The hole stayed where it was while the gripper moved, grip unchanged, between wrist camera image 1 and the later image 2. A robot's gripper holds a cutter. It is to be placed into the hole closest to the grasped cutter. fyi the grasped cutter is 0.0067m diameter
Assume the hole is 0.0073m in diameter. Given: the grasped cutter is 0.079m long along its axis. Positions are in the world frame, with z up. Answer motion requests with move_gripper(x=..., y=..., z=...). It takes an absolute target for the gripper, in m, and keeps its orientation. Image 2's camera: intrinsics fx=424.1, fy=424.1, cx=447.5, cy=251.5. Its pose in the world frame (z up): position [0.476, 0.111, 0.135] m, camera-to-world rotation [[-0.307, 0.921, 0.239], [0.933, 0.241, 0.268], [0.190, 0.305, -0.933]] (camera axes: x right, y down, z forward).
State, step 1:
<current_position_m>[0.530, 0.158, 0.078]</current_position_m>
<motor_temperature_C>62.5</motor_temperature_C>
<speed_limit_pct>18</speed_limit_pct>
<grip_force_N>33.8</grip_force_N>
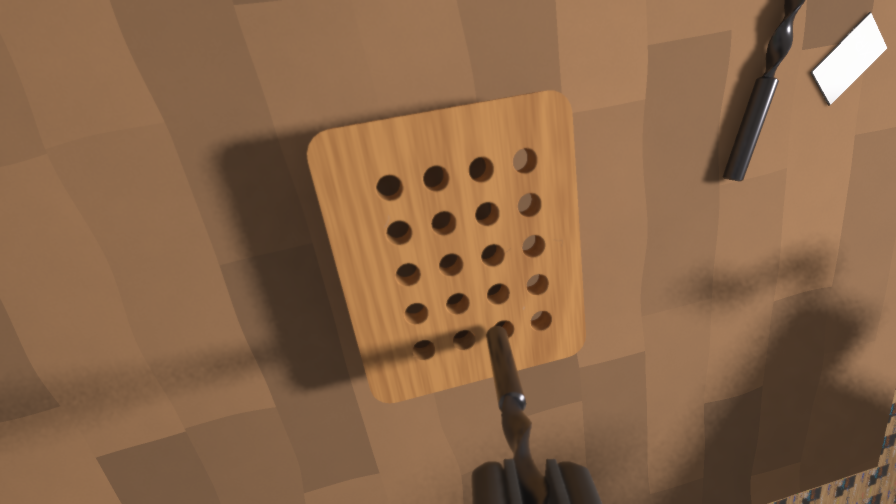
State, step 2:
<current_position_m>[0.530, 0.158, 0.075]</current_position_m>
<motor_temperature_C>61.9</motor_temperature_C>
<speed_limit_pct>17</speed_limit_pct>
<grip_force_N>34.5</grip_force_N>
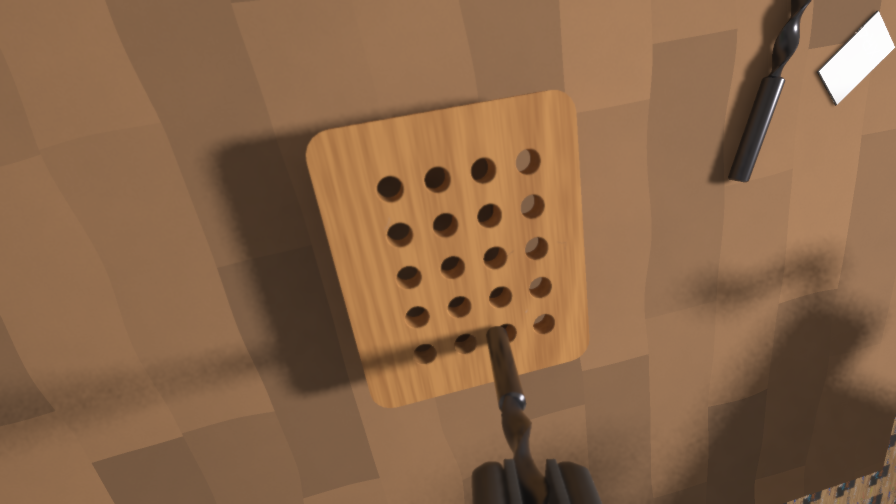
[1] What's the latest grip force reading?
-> 34.5 N
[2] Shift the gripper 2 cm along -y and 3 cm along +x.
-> move_gripper(x=0.560, y=0.138, z=0.075)
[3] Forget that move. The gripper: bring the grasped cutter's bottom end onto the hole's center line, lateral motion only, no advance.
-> move_gripper(x=0.530, y=0.161, z=0.075)
